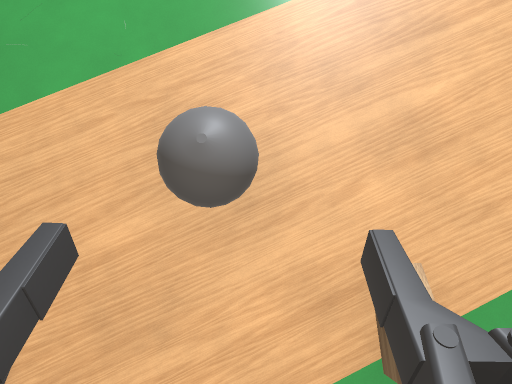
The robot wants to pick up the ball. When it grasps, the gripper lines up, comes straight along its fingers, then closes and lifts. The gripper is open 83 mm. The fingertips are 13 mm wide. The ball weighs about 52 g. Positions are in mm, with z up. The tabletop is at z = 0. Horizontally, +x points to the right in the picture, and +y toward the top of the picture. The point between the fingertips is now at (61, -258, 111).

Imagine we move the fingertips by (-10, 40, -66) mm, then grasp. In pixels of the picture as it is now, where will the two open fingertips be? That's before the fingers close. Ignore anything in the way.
(128, 172) and (297, 176)

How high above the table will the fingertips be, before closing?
45 mm

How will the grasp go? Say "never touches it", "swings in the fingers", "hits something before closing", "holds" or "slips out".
slips out
